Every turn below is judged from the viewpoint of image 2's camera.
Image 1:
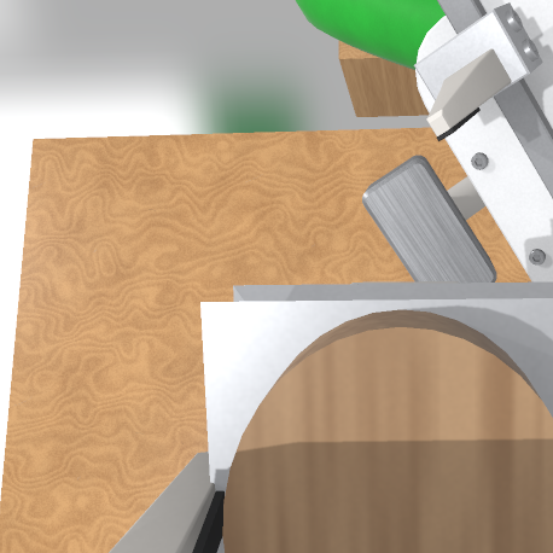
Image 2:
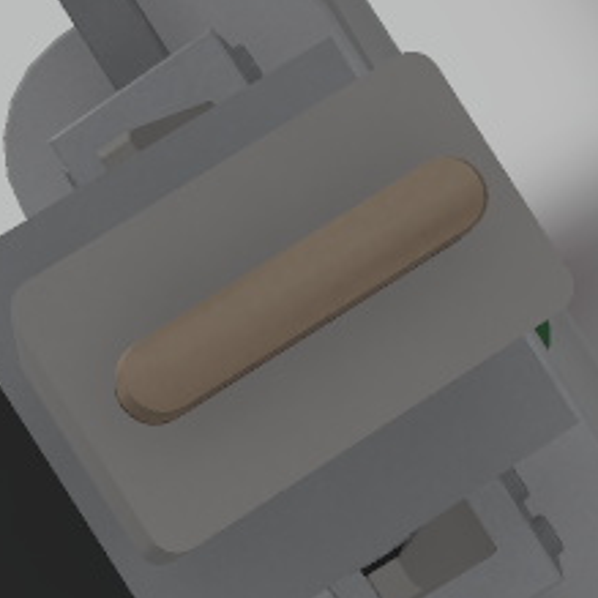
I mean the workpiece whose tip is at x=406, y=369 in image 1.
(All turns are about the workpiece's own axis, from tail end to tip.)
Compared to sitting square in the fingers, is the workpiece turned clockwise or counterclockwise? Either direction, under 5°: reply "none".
none
